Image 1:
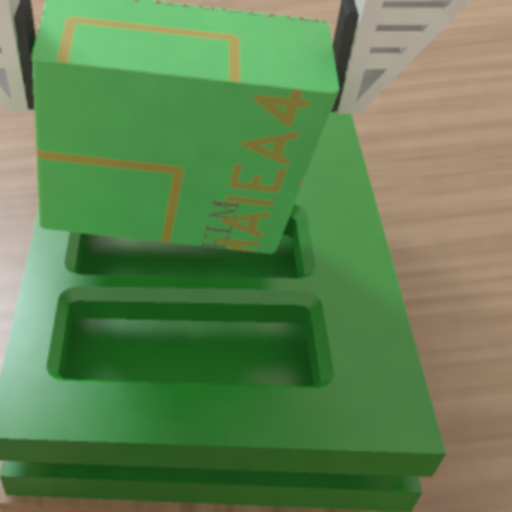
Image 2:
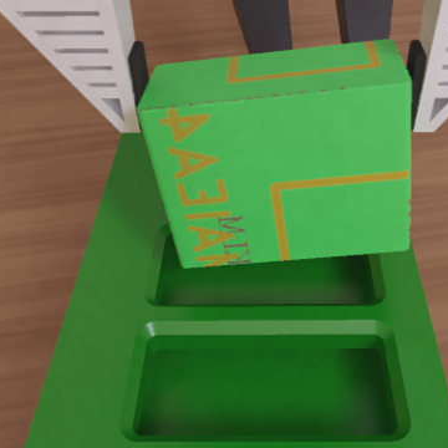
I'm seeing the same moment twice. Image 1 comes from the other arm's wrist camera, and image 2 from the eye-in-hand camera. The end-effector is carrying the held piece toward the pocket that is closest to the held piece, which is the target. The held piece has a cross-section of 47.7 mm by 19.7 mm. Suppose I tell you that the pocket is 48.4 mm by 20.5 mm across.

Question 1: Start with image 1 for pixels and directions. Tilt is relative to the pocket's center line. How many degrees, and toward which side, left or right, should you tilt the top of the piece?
7 degrees, left
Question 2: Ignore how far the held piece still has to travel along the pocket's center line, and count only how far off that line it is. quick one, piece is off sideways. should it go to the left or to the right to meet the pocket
to the right
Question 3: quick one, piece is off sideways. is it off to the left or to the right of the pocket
to the left
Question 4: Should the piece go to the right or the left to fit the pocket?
It should go to the right.
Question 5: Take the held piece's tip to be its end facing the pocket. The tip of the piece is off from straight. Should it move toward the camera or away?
toward
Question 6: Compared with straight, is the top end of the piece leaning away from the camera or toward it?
Toward
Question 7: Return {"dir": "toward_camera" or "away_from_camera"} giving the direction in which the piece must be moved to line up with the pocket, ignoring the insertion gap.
{"dir": "away_from_camera"}
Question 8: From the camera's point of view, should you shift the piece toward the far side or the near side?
The far side
